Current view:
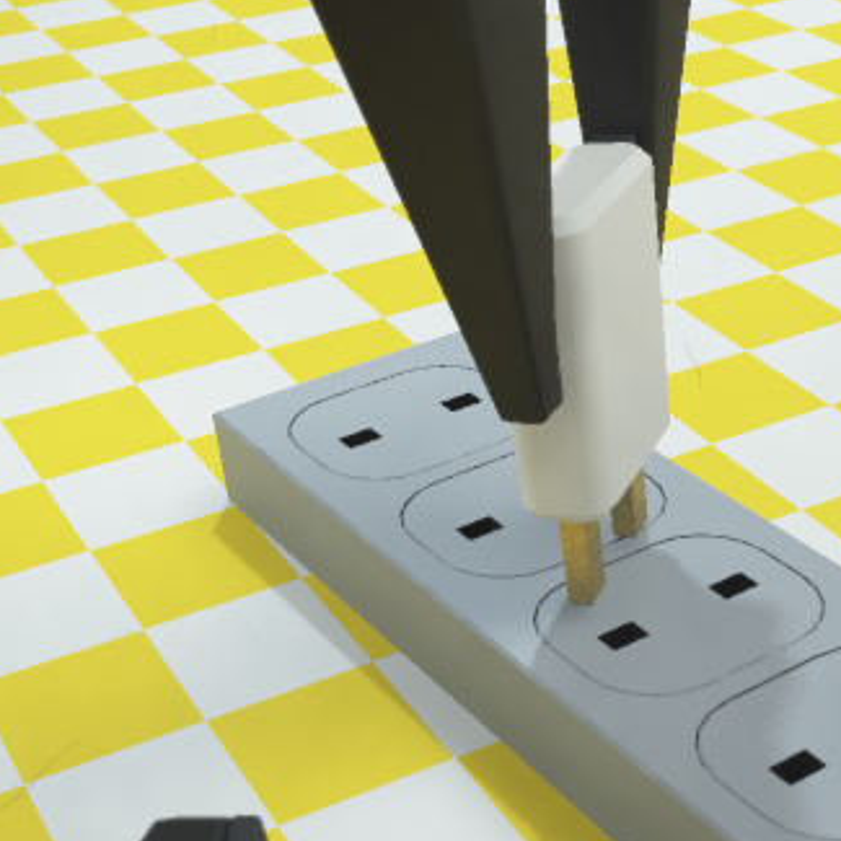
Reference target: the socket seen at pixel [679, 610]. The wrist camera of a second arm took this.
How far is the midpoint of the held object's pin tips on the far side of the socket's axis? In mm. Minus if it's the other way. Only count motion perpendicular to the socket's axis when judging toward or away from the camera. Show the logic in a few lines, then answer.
Tip at [610, 561], socket at [679, 610]
Gap along the axis ≈ 0.9 mm
Pushed straight in, it lands at [609, 566]
Its miss has a component of 43.5 px further from the camera
Scale that way ≈ 3.57 px/mm
Offset = 43.5 / 3.57 = 12.2 mm
Answer: +12.2

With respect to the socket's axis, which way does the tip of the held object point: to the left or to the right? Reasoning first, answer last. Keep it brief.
Tip at [610, 561]
50 mm back along its center line: [576, 239]
If it were straight, that would be at [610, 247]
The difference has a component of 34.1 px to the left
At about 7.23 px/mm, that's 34.1 / 7.23 = 4.7 mm
Its tail end leans asin(4.7 / 50) = 5° that way, so its tip points to the right
Answer: Right

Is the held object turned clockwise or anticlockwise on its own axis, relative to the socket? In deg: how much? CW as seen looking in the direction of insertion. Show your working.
Across its tip, its midline runs from [598, 560] to [621, 562]
Matched to the socket, that would run from [602, 557] to [617, 565]
So it's rolled about 34° anticlockwise
Answer: 34 deg anticlockwise

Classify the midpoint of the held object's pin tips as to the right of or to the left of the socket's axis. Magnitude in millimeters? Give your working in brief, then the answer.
Tip at [610, 561], socket at [679, 610]
Gap along the axis ≈ 0.9 mm
Pushed straight in, it lands at [609, 566]
Its miss has a component of 70.2 px to the left
Scale that way ≈ 6.34 px/mm
Offset = 70.2 / 6.34 = 11.1 mm
Answer: 11.1 mm left

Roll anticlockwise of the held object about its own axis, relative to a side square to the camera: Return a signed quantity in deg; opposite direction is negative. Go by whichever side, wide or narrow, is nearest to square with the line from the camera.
-21
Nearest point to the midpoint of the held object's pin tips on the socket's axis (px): [679, 605]
